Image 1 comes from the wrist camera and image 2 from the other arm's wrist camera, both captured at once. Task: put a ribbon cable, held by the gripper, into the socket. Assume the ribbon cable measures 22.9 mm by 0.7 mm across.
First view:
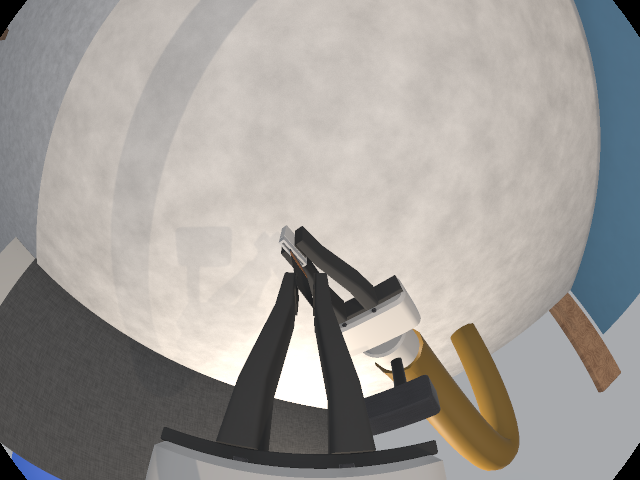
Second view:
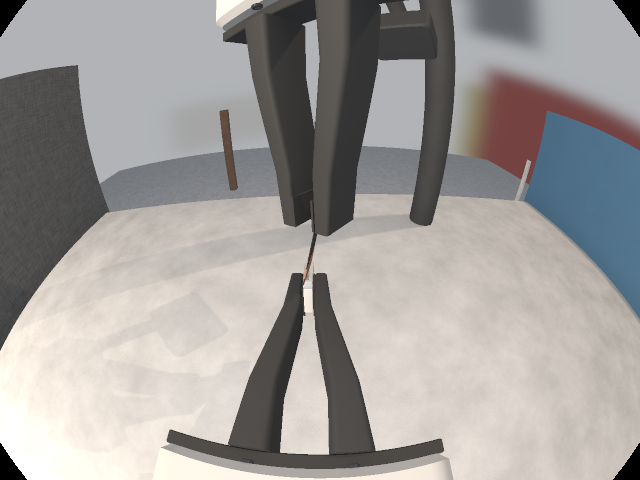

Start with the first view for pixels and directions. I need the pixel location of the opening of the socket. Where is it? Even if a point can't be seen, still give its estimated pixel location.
x=293, y=254
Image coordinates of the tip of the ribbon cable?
x=297, y=260
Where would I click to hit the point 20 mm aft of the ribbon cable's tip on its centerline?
x=301, y=274
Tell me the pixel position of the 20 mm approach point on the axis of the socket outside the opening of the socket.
x=291, y=270
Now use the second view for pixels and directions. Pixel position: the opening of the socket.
x=308, y=267
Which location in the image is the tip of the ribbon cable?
x=307, y=272
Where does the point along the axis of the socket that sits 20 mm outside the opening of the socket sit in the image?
x=307, y=236
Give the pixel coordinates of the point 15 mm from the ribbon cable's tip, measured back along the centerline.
x=312, y=249
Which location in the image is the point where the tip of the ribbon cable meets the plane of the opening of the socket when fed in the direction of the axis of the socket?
x=307, y=273
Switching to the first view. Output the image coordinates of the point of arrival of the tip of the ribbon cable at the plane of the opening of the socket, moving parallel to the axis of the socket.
x=298, y=260
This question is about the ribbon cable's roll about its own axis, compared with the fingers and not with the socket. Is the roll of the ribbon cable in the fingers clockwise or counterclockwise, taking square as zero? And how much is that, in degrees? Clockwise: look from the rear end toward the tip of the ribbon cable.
29° counterclockwise
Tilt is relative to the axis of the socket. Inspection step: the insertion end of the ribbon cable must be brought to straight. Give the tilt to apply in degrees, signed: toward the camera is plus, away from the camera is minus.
8°
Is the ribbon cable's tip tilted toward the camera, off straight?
No.
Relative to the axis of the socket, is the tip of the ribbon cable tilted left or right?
Left
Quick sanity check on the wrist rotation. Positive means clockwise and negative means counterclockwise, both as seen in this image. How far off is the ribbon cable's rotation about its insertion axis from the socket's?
8°
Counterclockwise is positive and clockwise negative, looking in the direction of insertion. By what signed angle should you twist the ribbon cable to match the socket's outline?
+8°
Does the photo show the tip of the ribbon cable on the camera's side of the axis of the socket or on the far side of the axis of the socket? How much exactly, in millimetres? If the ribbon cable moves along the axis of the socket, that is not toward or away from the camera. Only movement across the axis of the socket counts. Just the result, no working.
5.1 mm to the far side
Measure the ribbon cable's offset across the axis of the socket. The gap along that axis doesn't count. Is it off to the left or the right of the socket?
right
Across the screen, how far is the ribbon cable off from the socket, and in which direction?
4.1 mm to the right
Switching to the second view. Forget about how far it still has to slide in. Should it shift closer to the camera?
No
